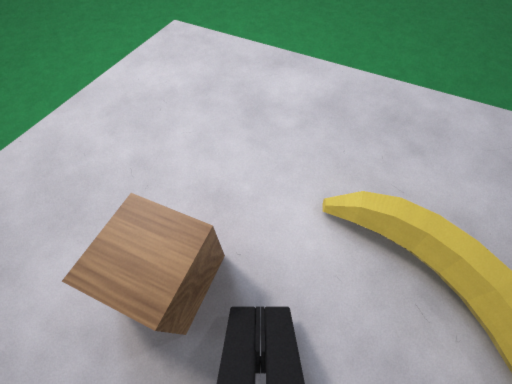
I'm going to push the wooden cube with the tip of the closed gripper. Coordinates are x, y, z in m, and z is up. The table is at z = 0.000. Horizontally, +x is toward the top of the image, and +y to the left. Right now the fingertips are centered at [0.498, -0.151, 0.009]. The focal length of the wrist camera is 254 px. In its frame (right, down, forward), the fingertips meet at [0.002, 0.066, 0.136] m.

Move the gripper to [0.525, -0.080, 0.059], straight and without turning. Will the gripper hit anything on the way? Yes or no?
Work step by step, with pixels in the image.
Path of the gripper's tip: [260, 315] to [91, 233]
Height above the table: 0.009 m to 0.059 m
After 0.022 m, a finger hits the wooden cube at [194, 291].
Answer: Yes
